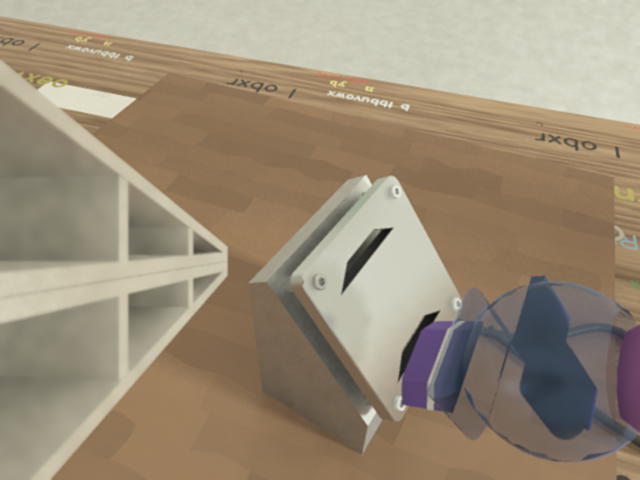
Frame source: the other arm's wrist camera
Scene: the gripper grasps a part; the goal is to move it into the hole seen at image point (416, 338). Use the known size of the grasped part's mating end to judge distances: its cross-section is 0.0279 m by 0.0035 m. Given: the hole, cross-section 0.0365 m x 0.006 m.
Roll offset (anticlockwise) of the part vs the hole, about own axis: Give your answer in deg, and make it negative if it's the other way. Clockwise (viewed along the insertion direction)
10
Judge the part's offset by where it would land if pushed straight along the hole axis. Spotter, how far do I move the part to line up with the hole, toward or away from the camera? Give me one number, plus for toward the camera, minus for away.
-29.7 mm
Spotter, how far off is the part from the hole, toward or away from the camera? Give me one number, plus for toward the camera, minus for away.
+29.7 mm
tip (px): (414, 357)
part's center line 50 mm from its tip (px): (606, 371)
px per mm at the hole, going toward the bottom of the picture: 2.9
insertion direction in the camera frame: [-0.67, 0.11, 0.73]
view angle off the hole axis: 53°
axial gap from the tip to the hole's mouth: 21.8 mm
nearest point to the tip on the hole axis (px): (471, 340)
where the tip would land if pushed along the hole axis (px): (359, 353)
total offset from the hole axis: 30.2 mm
